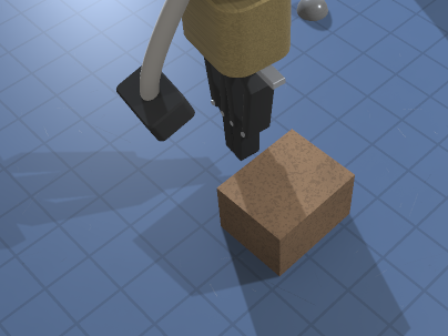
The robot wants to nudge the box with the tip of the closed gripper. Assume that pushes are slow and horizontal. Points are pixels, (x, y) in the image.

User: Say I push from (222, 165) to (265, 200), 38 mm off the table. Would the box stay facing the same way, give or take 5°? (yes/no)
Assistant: no
